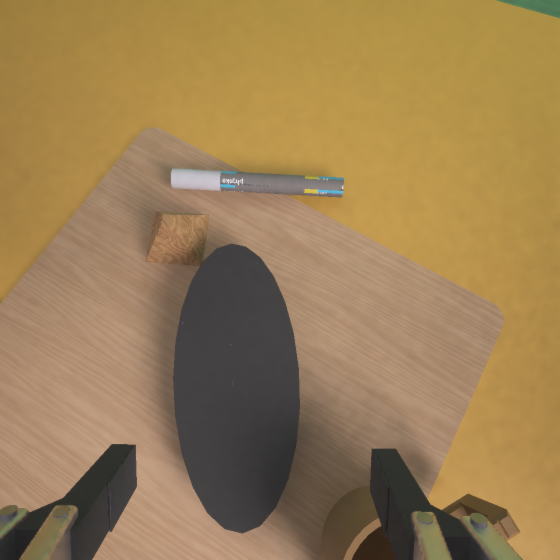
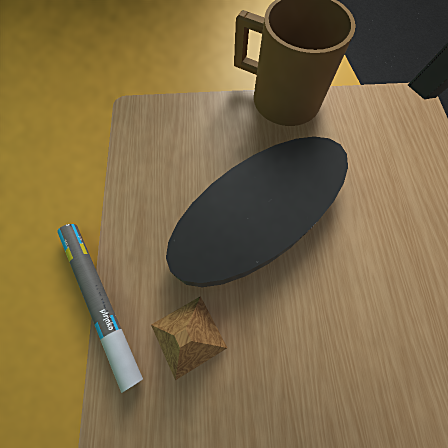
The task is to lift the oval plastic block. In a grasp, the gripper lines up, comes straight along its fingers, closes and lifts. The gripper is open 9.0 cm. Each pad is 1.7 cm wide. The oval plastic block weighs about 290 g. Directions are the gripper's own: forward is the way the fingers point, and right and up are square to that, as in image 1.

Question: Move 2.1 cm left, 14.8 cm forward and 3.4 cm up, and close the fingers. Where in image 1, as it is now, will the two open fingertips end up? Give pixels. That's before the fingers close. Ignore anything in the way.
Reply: (176, 306) and (301, 308)

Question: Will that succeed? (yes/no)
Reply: yes

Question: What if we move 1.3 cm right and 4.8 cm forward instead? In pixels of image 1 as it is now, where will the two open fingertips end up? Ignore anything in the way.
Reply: (195, 411) and (376, 414)

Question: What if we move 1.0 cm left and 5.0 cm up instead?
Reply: (105, 339) and (348, 343)

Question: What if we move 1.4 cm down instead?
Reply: (136, 499) and (368, 503)

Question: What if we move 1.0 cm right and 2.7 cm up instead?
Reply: (160, 397) and (399, 401)
